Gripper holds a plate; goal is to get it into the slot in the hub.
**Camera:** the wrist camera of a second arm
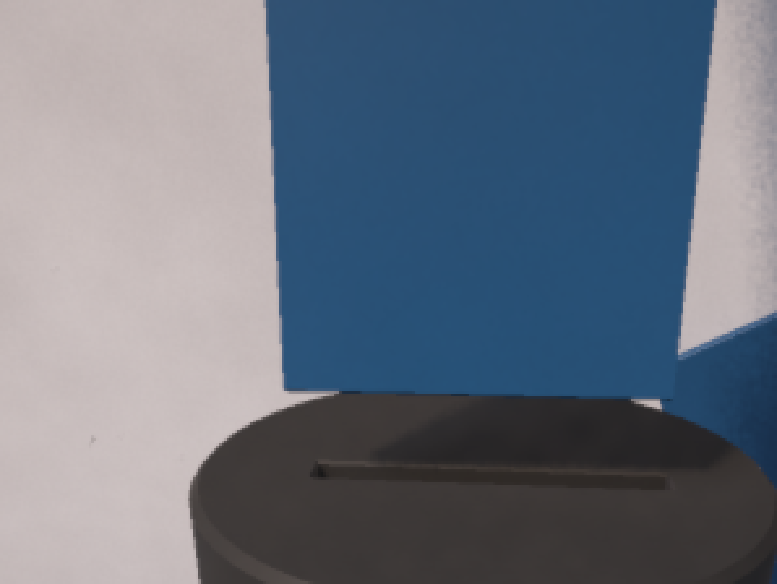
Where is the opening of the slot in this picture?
(492, 475)
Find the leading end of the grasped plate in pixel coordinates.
(477, 393)
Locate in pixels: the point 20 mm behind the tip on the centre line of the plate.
(485, 158)
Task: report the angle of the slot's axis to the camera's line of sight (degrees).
67
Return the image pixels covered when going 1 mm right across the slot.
9.5
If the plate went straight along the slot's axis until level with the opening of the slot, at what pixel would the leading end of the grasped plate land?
(474, 499)
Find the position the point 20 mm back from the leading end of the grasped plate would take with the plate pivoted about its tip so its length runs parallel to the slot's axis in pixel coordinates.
(485, 160)
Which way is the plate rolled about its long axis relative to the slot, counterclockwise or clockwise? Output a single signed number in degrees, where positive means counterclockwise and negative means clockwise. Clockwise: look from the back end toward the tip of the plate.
2
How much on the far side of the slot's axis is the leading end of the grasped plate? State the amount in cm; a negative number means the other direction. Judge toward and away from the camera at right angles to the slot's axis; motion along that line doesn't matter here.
-0.6
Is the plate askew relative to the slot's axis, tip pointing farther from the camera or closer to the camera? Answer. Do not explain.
Closer
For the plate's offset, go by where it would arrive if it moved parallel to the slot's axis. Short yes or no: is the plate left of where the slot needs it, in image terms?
Yes
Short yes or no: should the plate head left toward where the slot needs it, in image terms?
No
